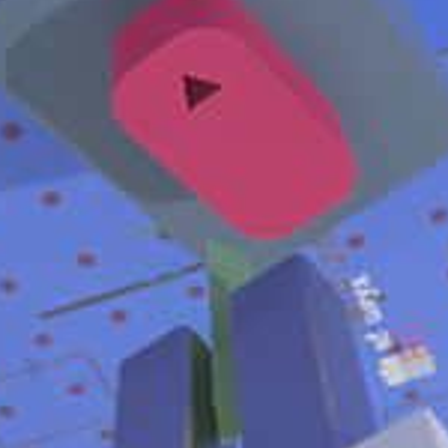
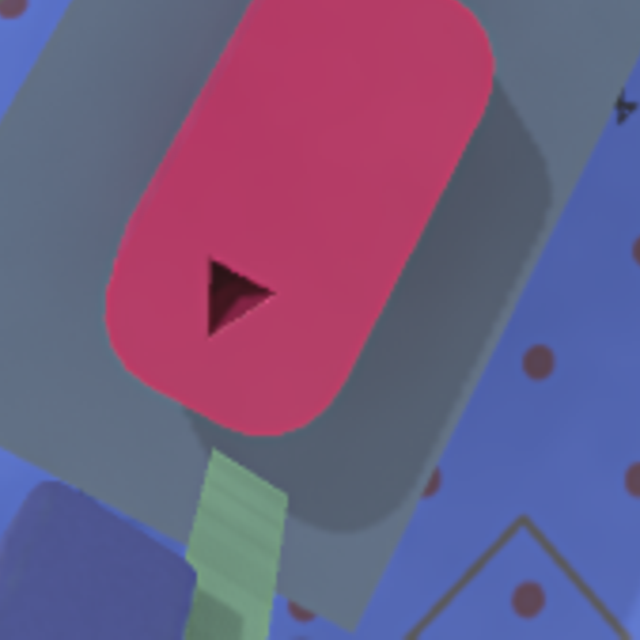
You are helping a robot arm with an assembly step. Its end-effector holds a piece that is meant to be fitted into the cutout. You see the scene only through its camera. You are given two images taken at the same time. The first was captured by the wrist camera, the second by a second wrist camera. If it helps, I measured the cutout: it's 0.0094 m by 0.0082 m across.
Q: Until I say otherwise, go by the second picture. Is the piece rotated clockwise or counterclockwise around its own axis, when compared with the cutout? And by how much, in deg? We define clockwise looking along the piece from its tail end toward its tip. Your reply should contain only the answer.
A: clockwise, 2°

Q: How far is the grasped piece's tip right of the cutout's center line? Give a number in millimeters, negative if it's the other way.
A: 0

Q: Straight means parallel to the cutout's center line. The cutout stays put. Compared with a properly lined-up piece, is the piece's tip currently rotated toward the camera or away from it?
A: The tip is rotated 7° toward the camera.

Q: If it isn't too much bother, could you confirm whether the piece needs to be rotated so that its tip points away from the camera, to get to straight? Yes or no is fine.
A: Yes

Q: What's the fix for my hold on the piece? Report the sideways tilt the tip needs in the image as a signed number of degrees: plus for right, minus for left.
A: -8°

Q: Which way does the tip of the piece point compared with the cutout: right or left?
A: Right
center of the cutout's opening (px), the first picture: (198,91)
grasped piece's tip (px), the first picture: (222,256)
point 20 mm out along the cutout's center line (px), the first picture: (207,149)
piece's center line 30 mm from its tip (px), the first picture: (230,375)
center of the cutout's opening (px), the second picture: (231,296)
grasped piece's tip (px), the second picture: (237,493)
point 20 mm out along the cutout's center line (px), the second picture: (231,359)
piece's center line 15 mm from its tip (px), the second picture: (209,621)
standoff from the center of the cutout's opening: 49 mm
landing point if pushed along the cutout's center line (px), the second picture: (234,298)
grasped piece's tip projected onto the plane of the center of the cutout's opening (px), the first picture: (196,92)

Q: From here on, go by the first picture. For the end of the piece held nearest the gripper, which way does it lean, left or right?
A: left

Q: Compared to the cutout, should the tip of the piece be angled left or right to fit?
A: Left.
